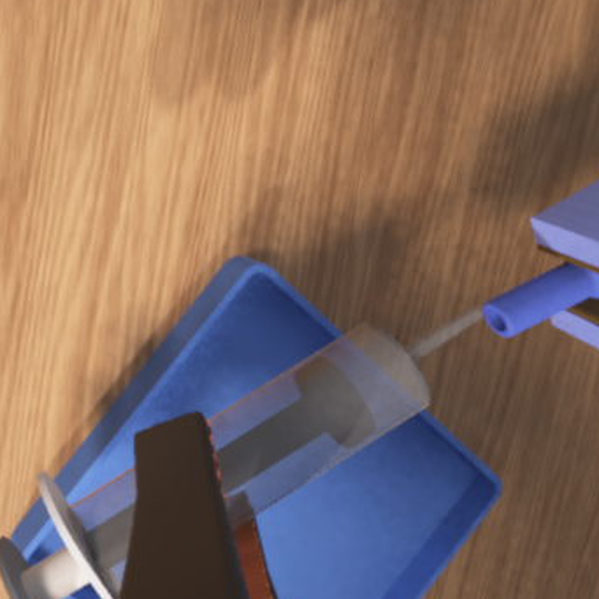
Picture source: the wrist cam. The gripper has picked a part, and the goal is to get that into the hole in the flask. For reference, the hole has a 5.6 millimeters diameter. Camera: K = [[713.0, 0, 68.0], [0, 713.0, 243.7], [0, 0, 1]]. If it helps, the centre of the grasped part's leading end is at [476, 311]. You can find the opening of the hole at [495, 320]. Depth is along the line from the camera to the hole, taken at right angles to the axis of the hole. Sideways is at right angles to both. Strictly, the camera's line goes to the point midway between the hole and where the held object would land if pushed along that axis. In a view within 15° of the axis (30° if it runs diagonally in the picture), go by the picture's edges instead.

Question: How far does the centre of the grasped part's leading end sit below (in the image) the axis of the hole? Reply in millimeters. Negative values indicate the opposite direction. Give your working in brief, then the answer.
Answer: Tip at [476, 311], hole at [495, 320]
Gap along the axis ≈ 2.7 mm
Pushed straight in, it lands at [487, 306]
Its miss has a component of 16.8 px up in the image
Scale that way ≈ 4.92 px/mm
Offset = 16.8 / 4.92 = 3.4 mm
So: -3.4
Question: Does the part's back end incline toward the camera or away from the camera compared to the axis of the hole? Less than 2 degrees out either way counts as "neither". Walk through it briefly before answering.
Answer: Tip at [476, 311]
50 mm back along its center line: [284, 432]
If it were straight, that would be at [273, 413]
The difference has a component of 0.2 px toward the camera
At about 0.82 px/mm, that's 0.2 / 0.82 = 0.2 mm
Its back end leans asin(0.2 / 50) = 0° that way
So: neither
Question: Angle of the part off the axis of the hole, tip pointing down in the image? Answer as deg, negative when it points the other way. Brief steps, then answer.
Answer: Tip at [476, 311]
50 mm back along its center line: [284, 432]
If it were straight, that would be at [273, 413]
The difference has a component of 22.0 px down in the image
At about 4.95 px/mm, that's 22.0 / 4.95 = 4.4 mm
Its back end leans asin(4.4 / 50) = 5° that way, so its tip points up in the image
So: -5
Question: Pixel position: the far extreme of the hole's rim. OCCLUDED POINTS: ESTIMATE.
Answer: [490, 323]
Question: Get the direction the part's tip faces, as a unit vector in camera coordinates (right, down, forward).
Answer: [0.86, -0.51, 0.07]
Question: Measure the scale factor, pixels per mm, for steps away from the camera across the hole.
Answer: 2.3
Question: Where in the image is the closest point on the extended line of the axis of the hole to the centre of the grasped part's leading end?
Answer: [485, 325]
